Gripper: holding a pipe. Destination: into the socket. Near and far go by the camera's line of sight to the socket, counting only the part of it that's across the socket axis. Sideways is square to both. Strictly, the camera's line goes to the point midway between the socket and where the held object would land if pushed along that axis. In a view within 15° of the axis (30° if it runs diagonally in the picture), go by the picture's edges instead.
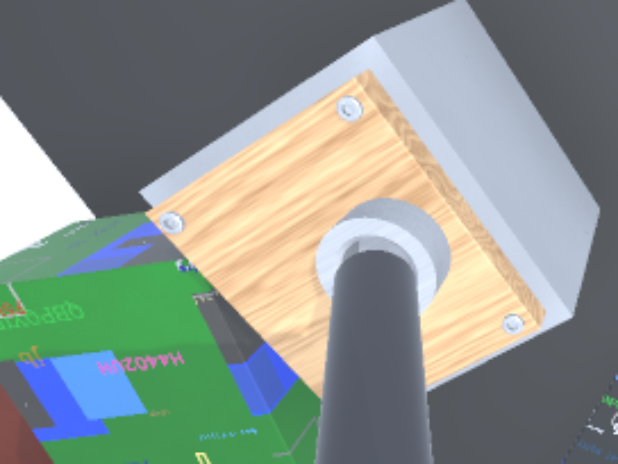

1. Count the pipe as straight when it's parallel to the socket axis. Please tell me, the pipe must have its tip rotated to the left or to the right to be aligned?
To the right.
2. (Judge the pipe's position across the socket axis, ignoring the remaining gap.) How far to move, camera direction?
15 mm away from the camera.
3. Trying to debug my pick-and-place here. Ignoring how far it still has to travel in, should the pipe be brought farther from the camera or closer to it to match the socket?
Farther
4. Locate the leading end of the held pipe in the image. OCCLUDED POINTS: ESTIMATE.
[376, 285]
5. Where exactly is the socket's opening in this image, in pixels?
[376, 273]
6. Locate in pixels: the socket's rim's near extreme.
[396, 249]
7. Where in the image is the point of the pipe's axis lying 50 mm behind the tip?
[375, 422]
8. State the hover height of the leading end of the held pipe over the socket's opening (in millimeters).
27 mm
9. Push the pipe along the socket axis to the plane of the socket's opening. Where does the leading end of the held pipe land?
[413, 238]
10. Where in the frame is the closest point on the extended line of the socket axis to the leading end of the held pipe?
[335, 324]
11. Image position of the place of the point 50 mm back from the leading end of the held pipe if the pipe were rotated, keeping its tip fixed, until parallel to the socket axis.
[269, 419]
